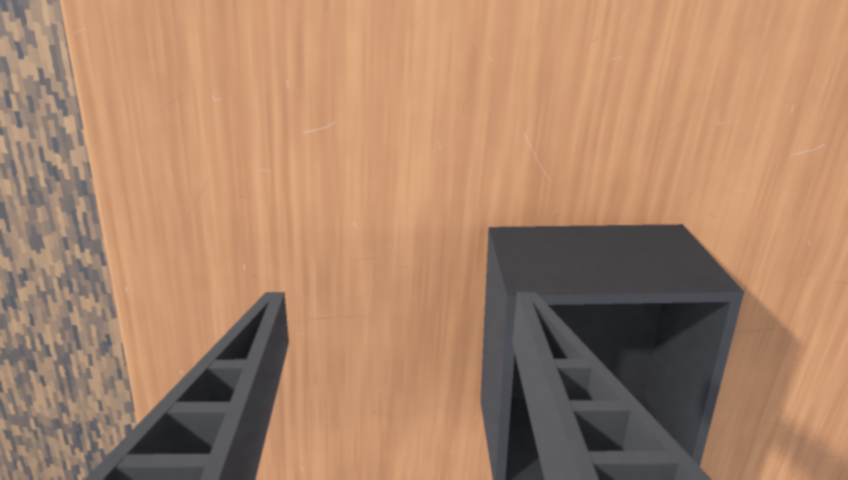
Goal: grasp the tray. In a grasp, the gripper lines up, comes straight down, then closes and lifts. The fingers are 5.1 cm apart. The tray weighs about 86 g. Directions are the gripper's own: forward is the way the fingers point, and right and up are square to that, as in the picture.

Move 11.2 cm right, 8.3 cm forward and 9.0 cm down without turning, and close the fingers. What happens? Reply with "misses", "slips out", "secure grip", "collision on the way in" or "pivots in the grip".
secure grip

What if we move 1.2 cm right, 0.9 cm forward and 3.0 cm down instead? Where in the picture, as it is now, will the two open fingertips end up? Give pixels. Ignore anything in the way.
[348, 398] and [546, 397]

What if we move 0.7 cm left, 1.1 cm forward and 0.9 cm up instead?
[259, 257] and [479, 258]

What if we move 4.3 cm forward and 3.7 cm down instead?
[318, 340] and [483, 340]

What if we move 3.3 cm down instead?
[297, 432] and [503, 431]

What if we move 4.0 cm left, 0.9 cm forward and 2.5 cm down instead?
[139, 380] and [344, 379]

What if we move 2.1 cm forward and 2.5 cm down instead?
[306, 351] and [495, 351]
